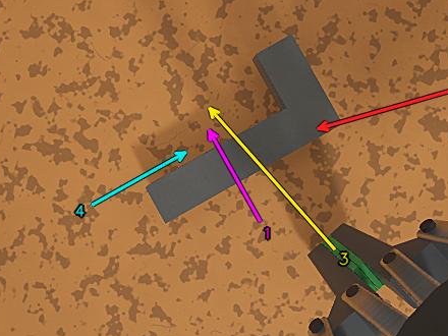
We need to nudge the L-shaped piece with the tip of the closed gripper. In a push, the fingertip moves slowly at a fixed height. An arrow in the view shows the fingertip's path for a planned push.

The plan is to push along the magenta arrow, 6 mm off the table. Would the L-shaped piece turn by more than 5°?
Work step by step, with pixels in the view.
The push goes from (259, 220) to (209, 131).
In the view, it goes mostly up.
The center of mass is at (252, 135).
The push's line passes left of the center of mass.
Pushing up, left of the center of mass, turns it clockwise.
Answer: Yes.
